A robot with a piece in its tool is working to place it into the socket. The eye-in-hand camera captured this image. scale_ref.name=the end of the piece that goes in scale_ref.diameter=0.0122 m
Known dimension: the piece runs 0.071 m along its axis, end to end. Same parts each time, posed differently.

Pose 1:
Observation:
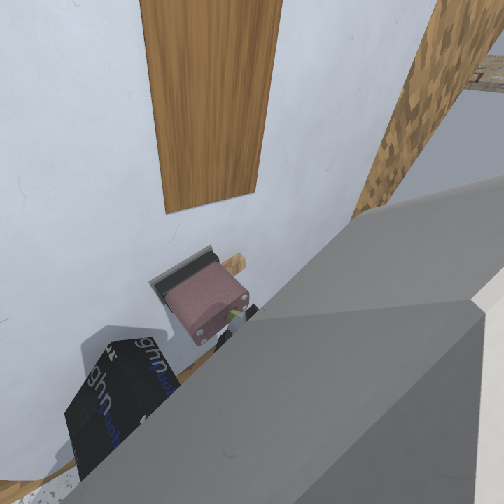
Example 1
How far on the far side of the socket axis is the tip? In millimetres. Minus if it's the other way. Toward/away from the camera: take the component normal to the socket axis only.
-0.4
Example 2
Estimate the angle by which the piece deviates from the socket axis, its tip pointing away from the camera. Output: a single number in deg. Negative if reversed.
0
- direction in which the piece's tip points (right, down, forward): [-0.67, -0.57, 0.47]

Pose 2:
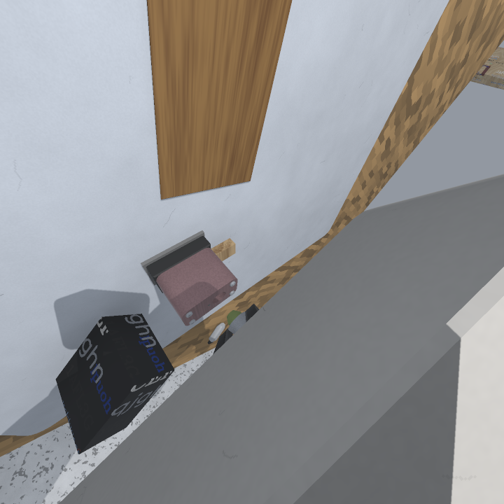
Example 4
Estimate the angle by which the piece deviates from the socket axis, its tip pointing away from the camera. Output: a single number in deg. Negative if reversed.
+3
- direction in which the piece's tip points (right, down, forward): [-0.71, -0.59, 0.39]

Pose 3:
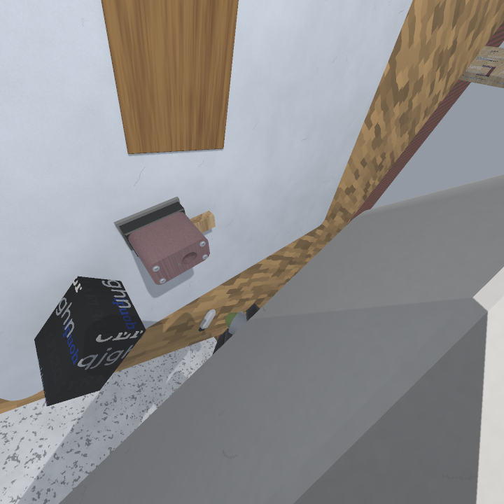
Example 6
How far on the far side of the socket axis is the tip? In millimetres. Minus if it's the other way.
+10.7
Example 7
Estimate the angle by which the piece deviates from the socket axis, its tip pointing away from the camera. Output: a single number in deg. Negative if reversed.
+4
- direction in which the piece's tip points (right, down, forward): [-0.84, -0.39, 0.38]

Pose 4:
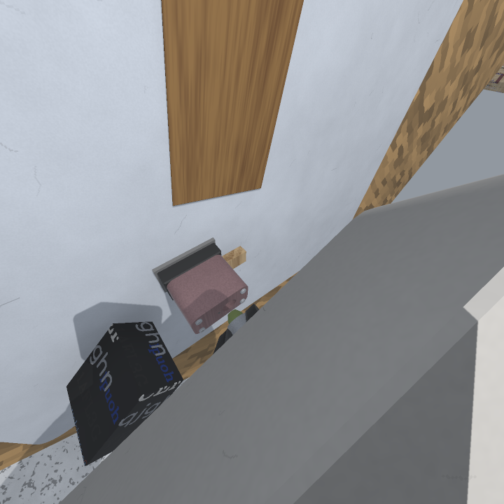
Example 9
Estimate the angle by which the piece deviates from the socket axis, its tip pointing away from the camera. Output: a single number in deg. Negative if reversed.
-2
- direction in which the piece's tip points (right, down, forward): [-0.60, -0.68, 0.41]

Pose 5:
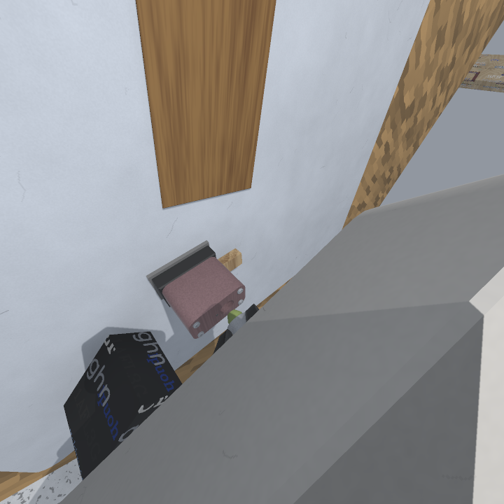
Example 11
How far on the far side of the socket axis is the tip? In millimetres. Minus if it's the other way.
-1.4
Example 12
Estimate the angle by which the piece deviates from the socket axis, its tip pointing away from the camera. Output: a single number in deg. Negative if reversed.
-3
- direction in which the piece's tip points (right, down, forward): [-0.63, -0.64, 0.44]
